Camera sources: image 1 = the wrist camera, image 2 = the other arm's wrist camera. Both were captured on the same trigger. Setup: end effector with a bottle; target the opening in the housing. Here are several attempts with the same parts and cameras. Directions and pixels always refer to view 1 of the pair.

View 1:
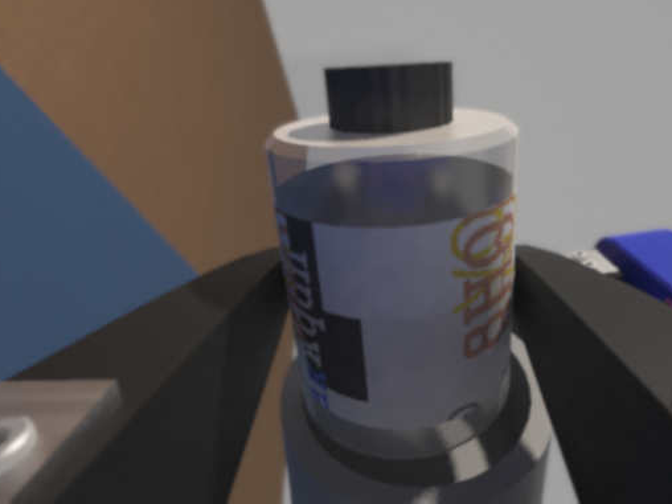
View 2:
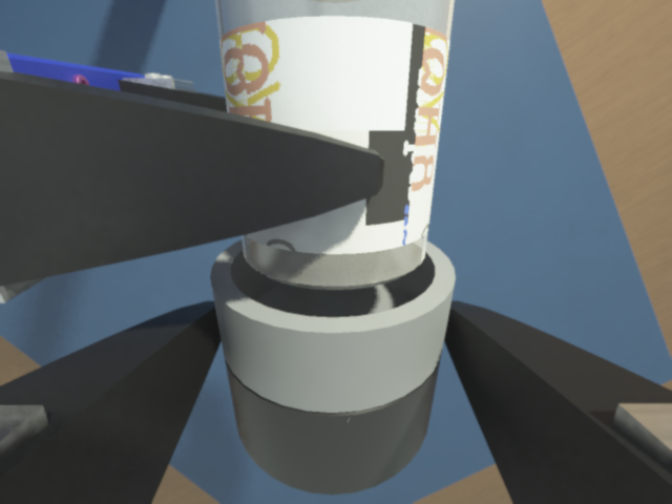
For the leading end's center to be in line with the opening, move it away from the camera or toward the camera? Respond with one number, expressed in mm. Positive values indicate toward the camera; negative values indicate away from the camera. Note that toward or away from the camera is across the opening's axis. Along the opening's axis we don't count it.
+0.3
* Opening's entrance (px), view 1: (415, 375)
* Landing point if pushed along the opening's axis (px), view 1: (406, 374)

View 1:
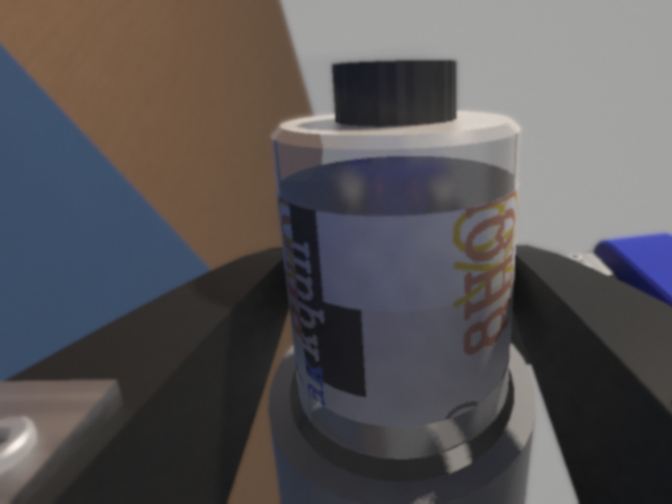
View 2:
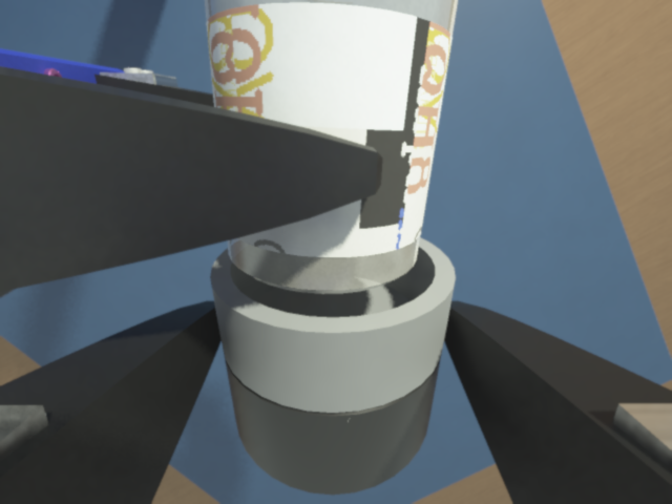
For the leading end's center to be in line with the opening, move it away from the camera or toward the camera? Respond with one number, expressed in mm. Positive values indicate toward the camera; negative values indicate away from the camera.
-2.8
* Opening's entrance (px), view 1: (402, 373)
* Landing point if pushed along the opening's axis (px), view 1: (403, 381)

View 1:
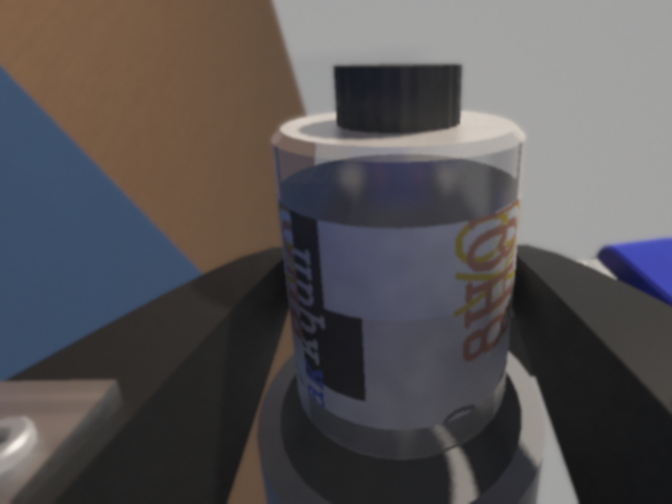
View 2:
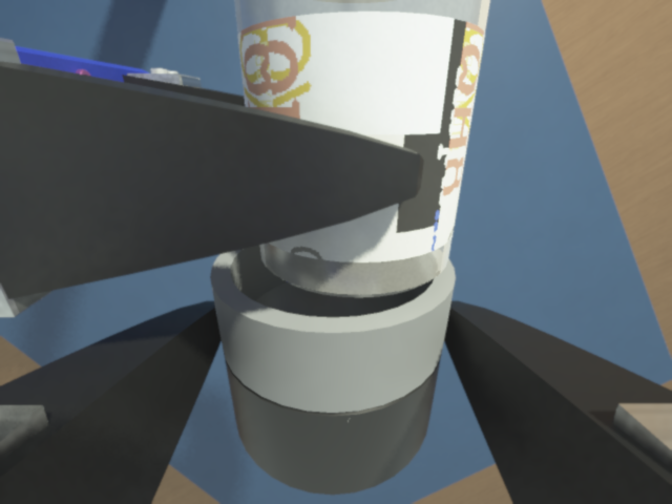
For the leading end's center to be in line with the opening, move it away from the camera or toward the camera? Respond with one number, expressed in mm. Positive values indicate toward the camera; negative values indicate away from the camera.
+5.9
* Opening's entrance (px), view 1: (401, 394)
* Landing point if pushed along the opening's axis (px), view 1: (401, 376)
